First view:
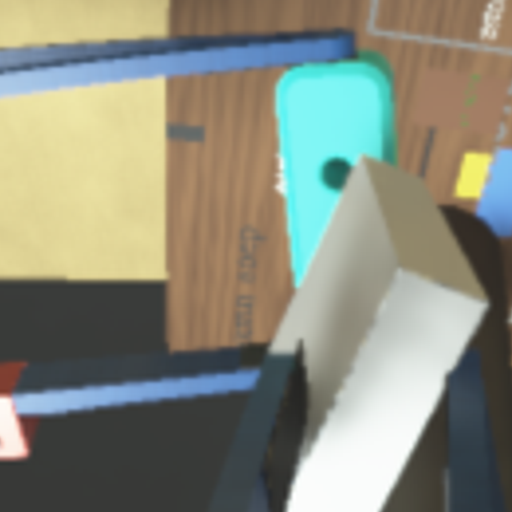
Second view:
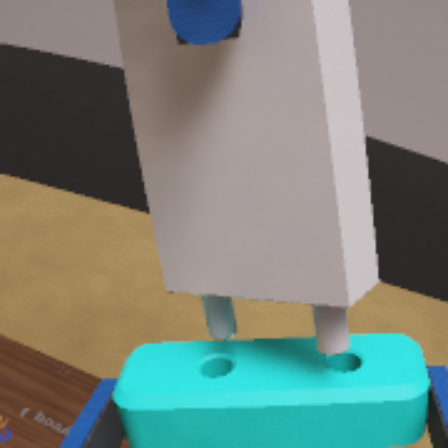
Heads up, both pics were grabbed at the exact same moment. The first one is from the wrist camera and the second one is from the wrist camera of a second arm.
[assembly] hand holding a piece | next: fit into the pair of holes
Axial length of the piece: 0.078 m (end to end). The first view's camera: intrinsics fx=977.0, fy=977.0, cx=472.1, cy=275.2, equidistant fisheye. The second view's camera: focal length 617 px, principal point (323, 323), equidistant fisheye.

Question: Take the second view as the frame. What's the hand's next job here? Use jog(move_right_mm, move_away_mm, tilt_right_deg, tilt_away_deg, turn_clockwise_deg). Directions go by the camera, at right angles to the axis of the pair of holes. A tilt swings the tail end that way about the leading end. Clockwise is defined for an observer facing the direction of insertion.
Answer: jog(0.4, 0.0, 3, -10, -29)

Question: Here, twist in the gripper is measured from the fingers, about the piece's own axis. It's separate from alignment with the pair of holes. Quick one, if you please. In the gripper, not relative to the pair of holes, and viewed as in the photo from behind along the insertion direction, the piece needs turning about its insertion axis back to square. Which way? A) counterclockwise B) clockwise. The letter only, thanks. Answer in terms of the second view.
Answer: A

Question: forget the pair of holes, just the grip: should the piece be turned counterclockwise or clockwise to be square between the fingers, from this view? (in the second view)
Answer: counterclockwise
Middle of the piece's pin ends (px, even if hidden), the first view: (339, 245)
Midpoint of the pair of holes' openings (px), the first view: (342, 236)
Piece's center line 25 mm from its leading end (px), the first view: (347, 287)
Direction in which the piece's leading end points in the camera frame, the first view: [-0.19, -0.35, 0.92]
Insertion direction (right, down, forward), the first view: [-0.02, -0.43, 0.90]
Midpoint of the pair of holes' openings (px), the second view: (279, 362)
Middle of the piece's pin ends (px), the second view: (275, 341)
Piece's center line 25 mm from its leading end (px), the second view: (257, 231)
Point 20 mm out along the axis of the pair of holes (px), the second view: (271, 284)
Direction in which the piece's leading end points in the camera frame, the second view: [0.12, 0.91, 0.40]
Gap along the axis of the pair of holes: 5.8 mm
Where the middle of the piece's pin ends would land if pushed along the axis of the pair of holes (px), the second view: (278, 363)
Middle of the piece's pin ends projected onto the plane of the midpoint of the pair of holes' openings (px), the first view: (342, 234)

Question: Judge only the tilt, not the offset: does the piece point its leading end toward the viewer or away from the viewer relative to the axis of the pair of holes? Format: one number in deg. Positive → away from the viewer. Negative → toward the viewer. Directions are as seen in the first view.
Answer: +7
